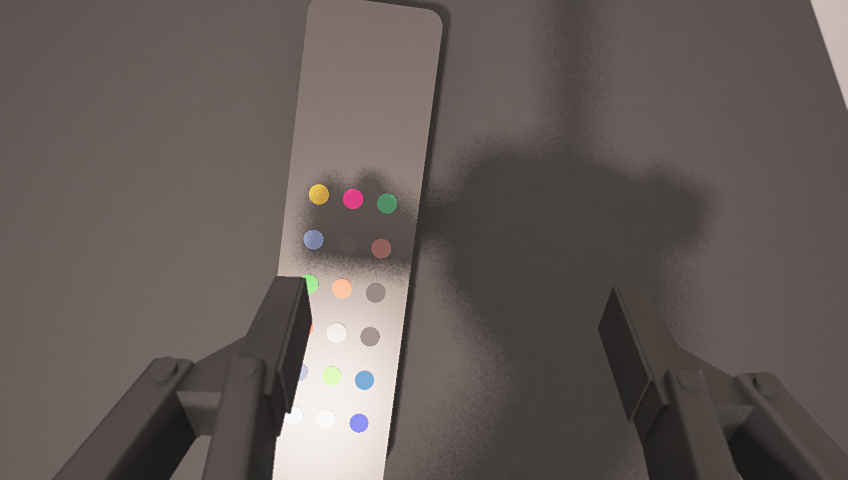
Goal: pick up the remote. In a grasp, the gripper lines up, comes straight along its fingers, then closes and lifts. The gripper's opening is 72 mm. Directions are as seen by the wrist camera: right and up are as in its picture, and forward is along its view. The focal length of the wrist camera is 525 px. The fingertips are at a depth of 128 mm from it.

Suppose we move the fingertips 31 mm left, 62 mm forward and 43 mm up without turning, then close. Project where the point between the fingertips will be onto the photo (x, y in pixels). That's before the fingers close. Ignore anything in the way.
(359, 163)

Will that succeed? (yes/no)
yes

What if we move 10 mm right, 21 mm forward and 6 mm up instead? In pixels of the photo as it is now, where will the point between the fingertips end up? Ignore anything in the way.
(489, 274)
